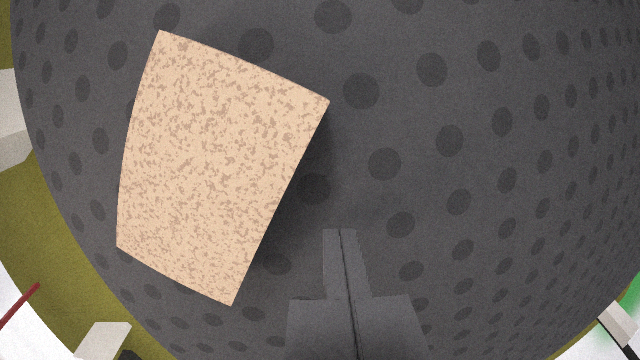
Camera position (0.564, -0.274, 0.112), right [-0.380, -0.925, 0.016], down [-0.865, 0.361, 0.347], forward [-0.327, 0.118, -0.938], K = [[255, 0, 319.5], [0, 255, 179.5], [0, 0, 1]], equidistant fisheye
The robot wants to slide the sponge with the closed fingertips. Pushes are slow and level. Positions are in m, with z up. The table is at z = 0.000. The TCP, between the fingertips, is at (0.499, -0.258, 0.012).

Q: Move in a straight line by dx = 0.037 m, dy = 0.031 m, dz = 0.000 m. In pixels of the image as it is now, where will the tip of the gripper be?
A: (241, 194)

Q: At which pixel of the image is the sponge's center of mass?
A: (202, 178)

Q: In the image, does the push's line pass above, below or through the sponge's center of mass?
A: Through it

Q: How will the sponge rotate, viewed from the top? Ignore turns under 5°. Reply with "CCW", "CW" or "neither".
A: neither
